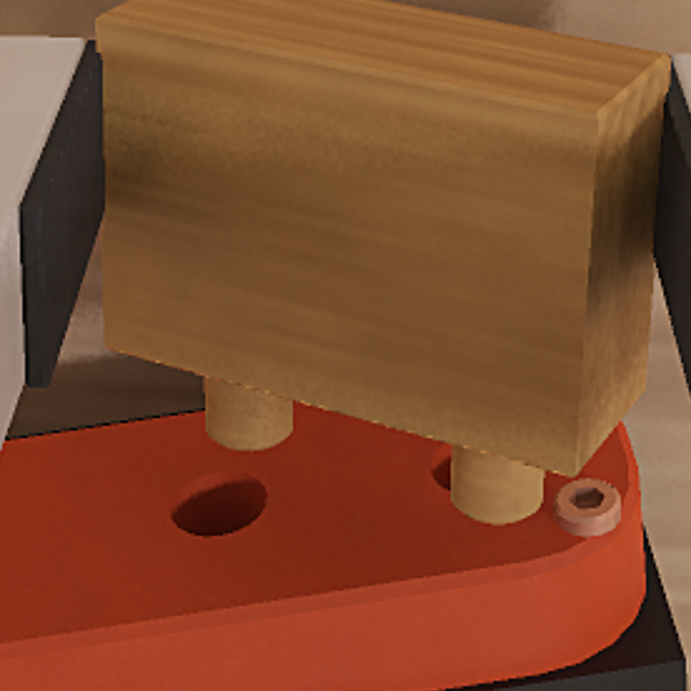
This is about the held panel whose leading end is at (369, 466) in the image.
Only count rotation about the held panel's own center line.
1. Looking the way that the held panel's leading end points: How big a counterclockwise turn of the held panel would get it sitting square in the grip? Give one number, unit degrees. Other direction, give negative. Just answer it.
+27
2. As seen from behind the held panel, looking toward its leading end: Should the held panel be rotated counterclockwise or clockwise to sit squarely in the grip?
Counterclockwise
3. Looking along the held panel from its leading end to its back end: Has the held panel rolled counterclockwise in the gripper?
Yes
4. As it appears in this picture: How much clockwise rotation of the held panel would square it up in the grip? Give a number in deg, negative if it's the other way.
-27
